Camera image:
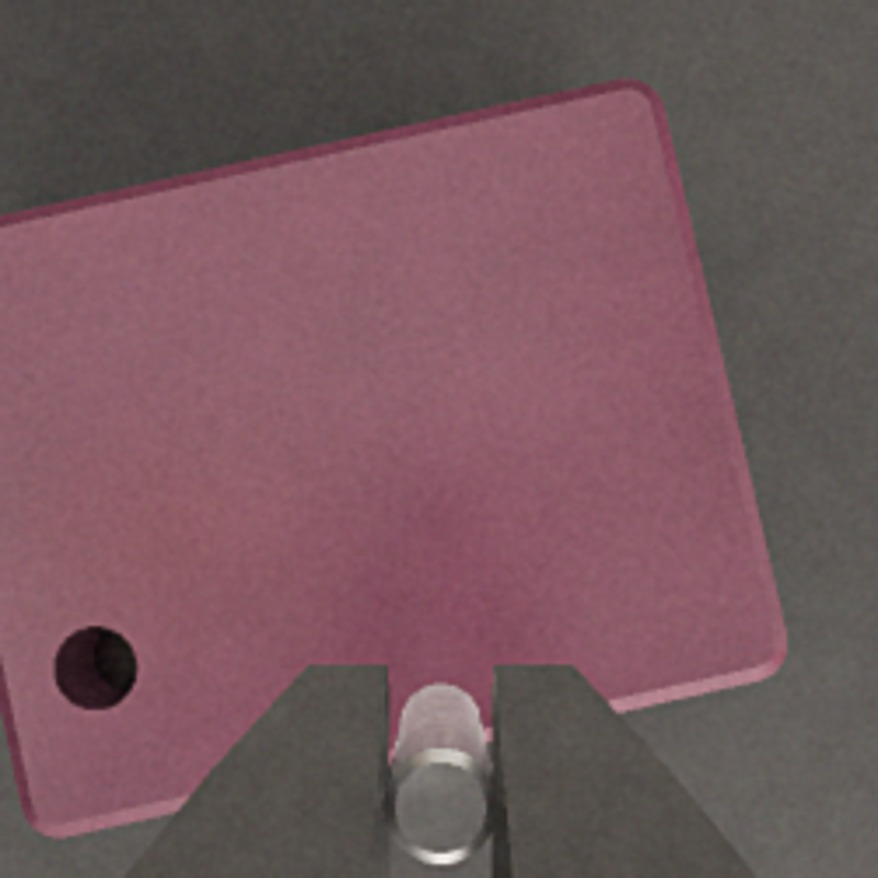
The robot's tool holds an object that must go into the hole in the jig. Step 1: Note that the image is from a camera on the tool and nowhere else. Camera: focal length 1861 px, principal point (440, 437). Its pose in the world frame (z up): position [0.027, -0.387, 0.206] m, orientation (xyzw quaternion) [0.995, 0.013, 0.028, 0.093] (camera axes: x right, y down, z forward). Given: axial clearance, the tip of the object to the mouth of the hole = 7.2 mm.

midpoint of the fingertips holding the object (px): (440, 782)
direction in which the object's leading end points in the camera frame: [0.00, 0.05, 1.00]
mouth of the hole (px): (95, 668)

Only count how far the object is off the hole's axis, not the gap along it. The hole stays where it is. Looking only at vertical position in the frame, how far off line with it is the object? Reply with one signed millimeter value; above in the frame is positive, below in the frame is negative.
-4 mm

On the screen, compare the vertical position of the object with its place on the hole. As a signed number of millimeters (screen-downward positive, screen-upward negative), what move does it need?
-4 mm

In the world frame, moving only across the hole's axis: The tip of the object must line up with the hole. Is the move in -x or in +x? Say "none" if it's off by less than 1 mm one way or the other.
-x
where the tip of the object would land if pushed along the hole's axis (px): (440, 714)
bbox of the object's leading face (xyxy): [409, 692, 471, 754]
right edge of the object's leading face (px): (471, 723)
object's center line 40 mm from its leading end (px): (440, 796)
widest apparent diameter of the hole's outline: 85 px
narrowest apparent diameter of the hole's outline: 83 px
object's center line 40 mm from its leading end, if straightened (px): (440, 796)

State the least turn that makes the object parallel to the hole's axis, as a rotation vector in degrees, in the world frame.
[0, 0, 0]

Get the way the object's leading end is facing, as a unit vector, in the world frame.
[0.06, -0.24, -0.97]
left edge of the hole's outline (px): (53, 668)
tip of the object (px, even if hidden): (440, 723)

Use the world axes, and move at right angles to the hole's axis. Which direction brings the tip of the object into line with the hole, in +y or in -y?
+y
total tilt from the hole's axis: 0 degrees
